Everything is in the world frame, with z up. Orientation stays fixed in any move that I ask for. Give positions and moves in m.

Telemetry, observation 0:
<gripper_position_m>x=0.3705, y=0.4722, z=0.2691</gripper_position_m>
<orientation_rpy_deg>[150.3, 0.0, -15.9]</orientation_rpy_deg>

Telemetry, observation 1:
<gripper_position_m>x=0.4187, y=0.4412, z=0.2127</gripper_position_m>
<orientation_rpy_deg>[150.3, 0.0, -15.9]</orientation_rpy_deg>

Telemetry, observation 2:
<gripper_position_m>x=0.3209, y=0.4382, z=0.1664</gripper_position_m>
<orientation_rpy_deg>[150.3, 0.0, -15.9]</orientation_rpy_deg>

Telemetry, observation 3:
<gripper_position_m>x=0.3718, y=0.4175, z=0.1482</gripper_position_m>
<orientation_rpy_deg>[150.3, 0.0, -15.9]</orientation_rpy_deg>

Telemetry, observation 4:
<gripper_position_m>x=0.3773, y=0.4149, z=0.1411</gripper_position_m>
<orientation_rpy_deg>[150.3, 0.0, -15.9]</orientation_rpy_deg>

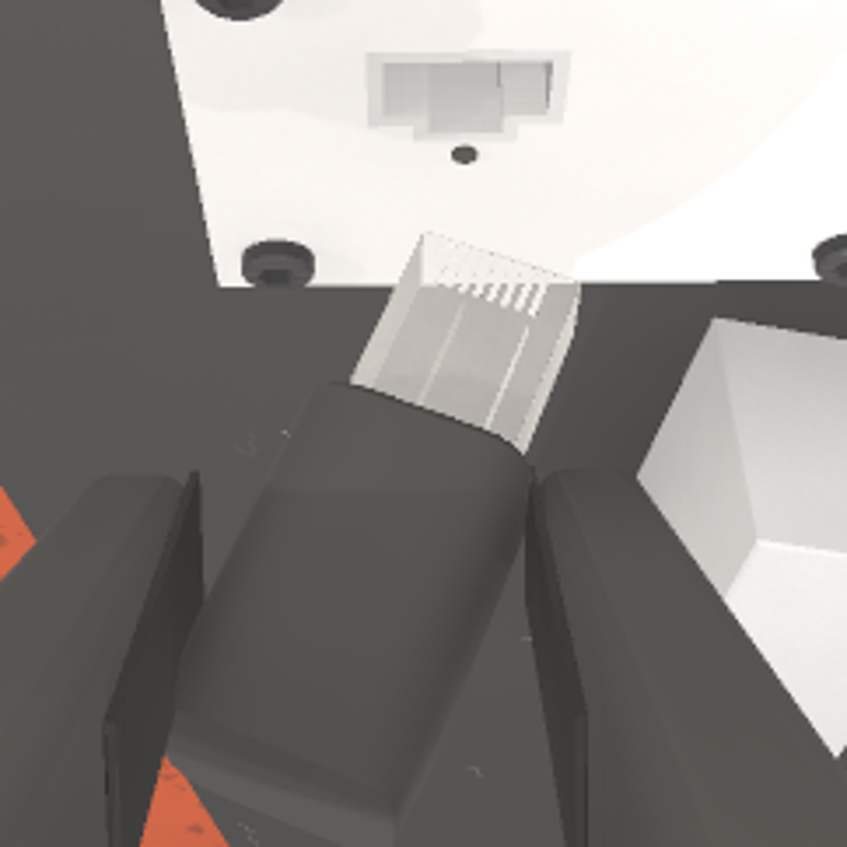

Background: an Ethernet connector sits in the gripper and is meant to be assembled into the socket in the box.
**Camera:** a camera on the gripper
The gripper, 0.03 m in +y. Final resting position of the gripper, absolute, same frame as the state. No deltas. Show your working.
Now at x=0.3773, y=0.4149, z=0.1411
Move by x=0.0000, y=0.0300, z=0.0000
x: 0.3773 + 0.0000 = 0.3773
y: 0.4149 + 0.0300 = 0.4449
z: 0.1411 + 0.0000 = 0.1411
Answer: x=0.3773, y=0.4449, z=0.1411
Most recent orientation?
[150.3, 0.0, -15.9]
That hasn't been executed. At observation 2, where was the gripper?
x=0.3209, y=0.4382, z=0.1664
